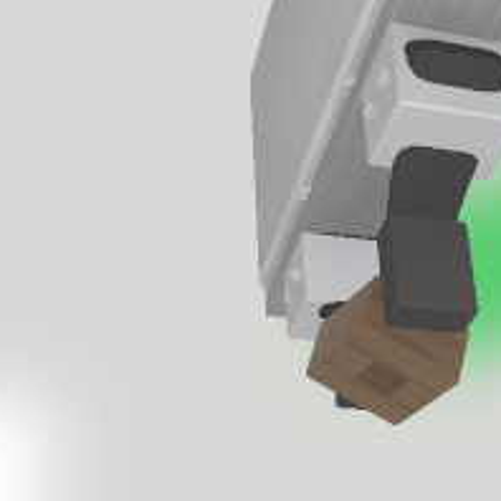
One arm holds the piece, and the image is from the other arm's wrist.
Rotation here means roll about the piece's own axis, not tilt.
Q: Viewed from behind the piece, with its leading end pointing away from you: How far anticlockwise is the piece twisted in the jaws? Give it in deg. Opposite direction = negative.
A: 15.1
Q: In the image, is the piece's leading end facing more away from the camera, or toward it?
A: toward
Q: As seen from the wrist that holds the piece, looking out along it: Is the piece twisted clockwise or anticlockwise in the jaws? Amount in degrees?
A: 15.1° anticlockwise
